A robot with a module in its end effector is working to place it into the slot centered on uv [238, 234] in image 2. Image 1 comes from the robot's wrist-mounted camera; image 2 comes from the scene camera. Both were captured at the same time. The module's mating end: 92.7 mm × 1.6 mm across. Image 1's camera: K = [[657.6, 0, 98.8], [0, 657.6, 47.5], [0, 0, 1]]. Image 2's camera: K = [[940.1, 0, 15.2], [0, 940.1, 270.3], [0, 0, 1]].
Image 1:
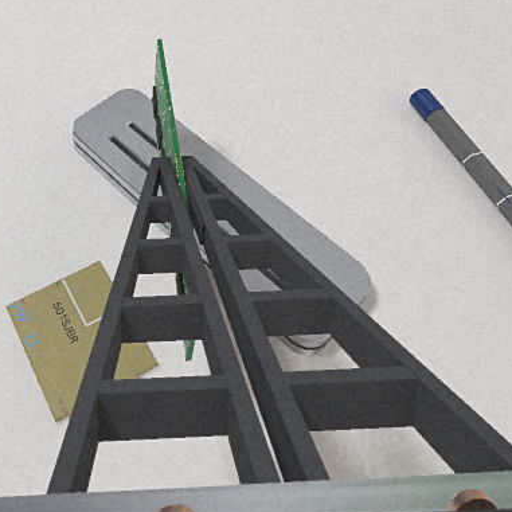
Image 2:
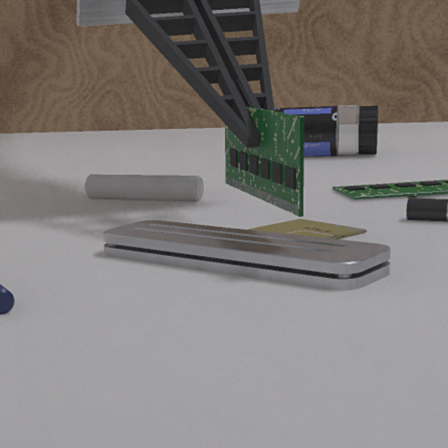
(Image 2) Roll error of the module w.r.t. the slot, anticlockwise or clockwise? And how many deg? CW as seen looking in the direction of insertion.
Clockwise, 39.0°
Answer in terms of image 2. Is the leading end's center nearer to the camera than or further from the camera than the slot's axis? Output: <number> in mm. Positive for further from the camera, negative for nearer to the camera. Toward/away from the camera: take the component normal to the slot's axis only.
12.7
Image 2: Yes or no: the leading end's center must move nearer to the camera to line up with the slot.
Yes
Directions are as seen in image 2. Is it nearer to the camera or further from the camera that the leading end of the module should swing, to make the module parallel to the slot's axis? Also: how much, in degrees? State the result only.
0.0°
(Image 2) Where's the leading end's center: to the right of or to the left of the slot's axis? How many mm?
Right, 8.9 mm
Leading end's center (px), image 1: (168, 216)
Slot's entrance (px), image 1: (198, 212)
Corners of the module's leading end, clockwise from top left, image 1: (153, 116), (157, 115), (190, 352), (184, 352)
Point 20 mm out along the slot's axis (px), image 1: (204, 178)
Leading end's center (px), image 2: (260, 198)
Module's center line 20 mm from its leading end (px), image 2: (259, 151)
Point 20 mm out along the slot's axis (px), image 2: (237, 186)
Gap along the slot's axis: 12.7 mm
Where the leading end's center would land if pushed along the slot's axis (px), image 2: (260, 227)
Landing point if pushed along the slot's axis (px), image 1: (166, 237)
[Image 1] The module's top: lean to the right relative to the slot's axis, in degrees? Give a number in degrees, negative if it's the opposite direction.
0.0
